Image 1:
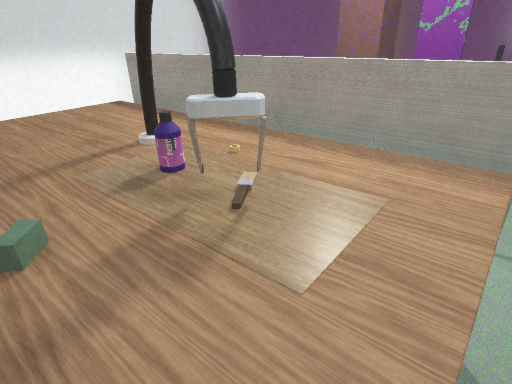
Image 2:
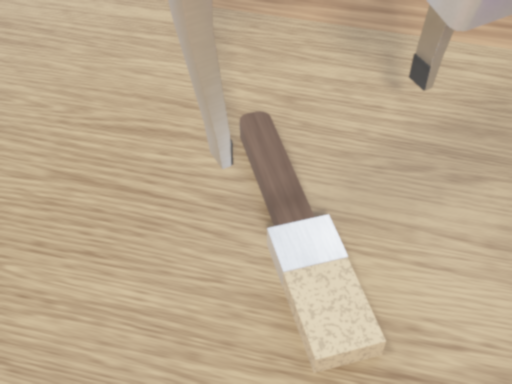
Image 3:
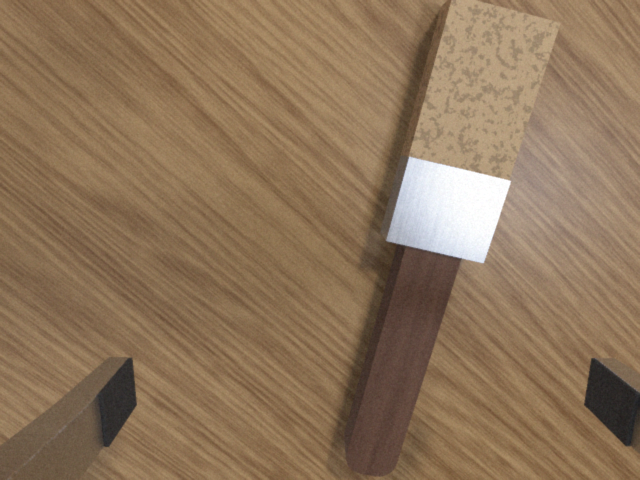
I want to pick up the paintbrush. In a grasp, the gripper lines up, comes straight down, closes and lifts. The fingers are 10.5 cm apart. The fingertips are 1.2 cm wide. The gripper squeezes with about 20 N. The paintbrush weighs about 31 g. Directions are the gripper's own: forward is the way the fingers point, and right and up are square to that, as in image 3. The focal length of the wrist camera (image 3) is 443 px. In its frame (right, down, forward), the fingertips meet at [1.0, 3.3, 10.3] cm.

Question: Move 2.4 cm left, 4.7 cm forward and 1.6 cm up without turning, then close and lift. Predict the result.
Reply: A finger hits the paintbrush on the way in.
